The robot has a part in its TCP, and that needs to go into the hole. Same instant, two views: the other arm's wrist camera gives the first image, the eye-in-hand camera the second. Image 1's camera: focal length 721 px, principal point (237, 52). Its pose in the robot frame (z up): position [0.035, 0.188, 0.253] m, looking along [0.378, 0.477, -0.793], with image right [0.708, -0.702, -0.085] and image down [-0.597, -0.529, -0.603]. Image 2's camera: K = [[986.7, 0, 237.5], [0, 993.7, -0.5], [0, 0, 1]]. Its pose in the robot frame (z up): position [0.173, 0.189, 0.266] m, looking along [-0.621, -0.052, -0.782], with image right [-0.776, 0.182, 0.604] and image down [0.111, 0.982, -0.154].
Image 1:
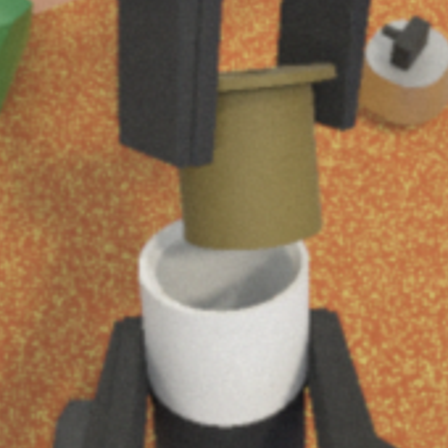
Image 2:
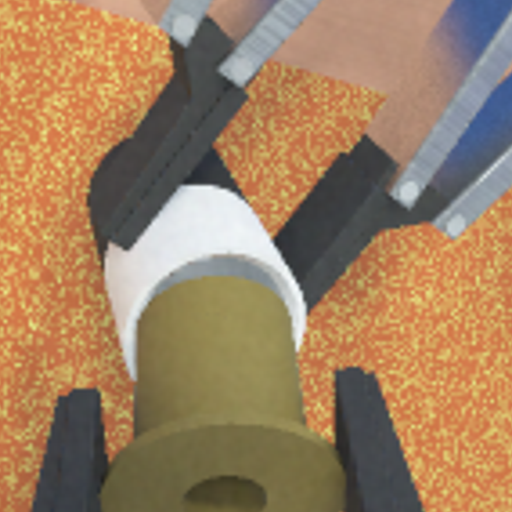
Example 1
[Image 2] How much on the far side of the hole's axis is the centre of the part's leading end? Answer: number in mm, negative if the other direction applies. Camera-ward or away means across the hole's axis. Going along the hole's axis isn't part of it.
-7.1
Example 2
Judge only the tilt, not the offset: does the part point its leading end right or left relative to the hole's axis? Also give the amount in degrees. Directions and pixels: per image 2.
Right, 15°
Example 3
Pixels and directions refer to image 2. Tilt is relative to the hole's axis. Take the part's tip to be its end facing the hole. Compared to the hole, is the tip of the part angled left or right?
Right.
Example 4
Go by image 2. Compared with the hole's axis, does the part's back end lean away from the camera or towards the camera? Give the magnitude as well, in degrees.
Away, 13°
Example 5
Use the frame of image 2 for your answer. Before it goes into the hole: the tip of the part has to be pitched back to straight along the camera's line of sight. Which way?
Away from the lens
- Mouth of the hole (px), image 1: (223, 257)
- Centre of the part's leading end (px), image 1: (253, 229)
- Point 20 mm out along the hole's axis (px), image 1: (220, 176)
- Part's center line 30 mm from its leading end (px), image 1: (240, 84)
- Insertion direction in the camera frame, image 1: [0.02, 0.94, 0.35]
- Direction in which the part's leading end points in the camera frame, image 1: [0.08, 1.00, 0.01]
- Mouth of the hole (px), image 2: (216, 332)
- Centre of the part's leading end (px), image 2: (214, 330)
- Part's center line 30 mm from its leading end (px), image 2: (223, 487)
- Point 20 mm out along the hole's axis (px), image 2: (243, 397)
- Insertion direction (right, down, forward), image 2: [-0.26, -0.25, 0.93]
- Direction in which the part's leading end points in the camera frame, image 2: [-0.07, -0.53, 0.84]
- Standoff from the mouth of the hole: 9.1 mm
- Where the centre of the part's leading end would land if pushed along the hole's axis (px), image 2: (203, 303)
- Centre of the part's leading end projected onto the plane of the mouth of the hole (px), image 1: (253, 266)
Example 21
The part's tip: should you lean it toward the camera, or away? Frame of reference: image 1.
away
